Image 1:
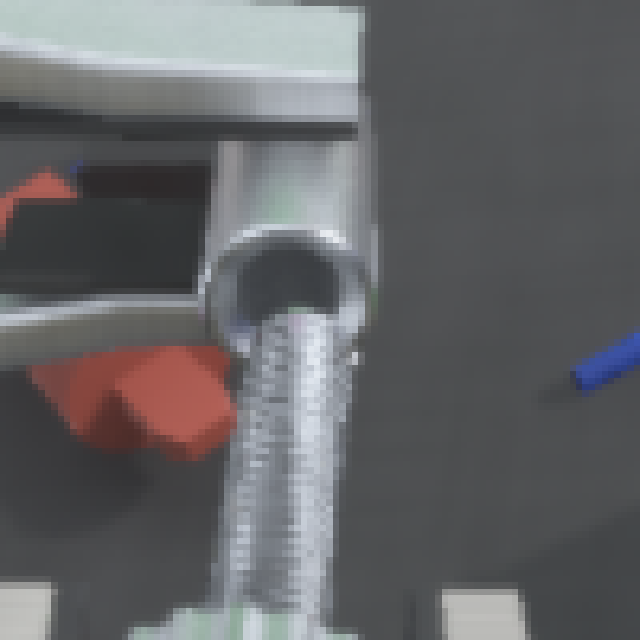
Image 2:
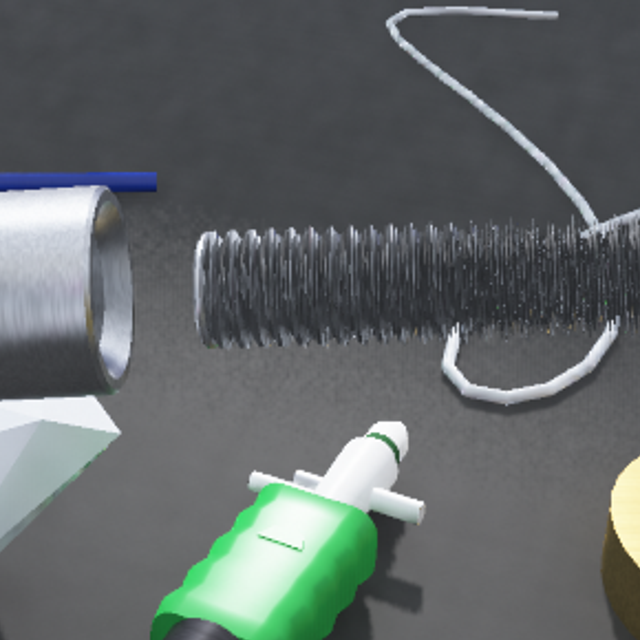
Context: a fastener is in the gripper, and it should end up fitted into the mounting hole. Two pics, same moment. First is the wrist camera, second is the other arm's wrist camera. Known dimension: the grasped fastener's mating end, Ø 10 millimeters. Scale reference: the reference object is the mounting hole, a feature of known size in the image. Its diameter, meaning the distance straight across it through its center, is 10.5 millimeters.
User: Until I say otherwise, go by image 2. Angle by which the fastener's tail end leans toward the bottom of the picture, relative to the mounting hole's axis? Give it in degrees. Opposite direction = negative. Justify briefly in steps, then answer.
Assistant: Tip at (205, 290)
30 mm back along its center line: (575, 277)
If it were straight, that would be at (573, 268)
The difference has a component of 9.1 px toward the bottom of the picture
At about 12.6 px/mm, that's 9.1 / 12.6 = 0.7 mm
Its tail end leans asin(0.7 / 30) = 1° that way, so its tip points toward the top of the picture
Answer: 1
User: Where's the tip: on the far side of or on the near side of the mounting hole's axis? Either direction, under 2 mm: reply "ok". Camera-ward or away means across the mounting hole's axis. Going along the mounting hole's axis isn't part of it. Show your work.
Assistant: Image 2: tip at (205, 290), mounting hole at (113, 289)
Image 1: tip at (301, 353), mounting hole at (288, 304)
Let g be the gap along the axis, d the offset away from image 2's camera, and s the offset downward in image 2
s ≈ 0.5 mm
In image 2 it looks 7.5 mm out along the axis: 0.98 g + 0.22 d = 7.5
In image 1 it looks 1.4 mm across the axis (right is positive): 0.99 d - 0.12 s = 1.4
Solving: g = 7.3 mm, d = 1.5 mm
Answer: ok
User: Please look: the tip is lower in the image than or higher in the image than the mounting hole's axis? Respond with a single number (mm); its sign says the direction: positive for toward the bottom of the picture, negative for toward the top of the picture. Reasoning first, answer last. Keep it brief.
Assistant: Tip at (205, 290), mounting hole at (113, 289)
Gap along the axis ≈ 7.3 mm
Pushed straight in, it lands at (117, 295)
Its miss has a component of 6.7 px toward the bottom of the picture
Scale that way ≈ 12.2 px/mm
Offset = 6.7 / 12.2 = 0.5 mm
Answer: 0.5
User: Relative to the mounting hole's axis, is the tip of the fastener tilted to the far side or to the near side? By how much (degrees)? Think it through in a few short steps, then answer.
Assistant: If it were straight, the fastener would be seen about 80° from end-on
It's seen about 77° from end-on
Its tail end leans 80 - 77 = 3° to the near side, so its tip points to the far side
Answer: far side, 3°
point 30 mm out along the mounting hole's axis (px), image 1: (279, 494)
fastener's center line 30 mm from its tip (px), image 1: (273, 561)
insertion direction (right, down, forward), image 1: [0.07, -0.56, 0.83]
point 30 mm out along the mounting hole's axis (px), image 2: (481, 267)
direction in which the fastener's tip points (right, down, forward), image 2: [-0.99, 0.05, 0.16]
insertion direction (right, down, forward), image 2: [-0.99, 0.07, 0.11]
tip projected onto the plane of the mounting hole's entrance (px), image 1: (303, 311)
